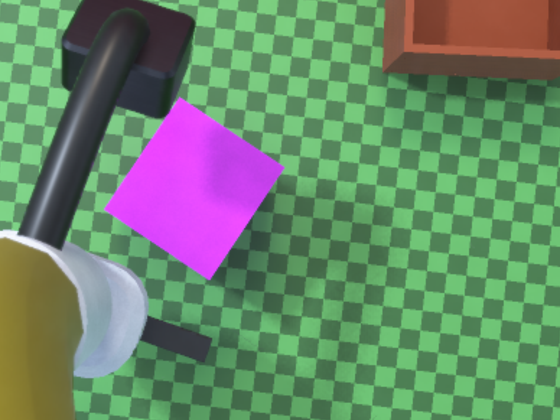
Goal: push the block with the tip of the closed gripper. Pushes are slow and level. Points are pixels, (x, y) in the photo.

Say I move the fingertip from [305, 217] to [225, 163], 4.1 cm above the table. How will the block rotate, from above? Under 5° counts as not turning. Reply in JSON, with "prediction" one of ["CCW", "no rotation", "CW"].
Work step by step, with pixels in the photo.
In the photo, it goes mostly left.
The center of mass is at [194, 193].
The push's line passes above the center of mass.
Pushing left, above the center of mass, turns it counterclockwise.
Answer: {"prediction": "CCW"}
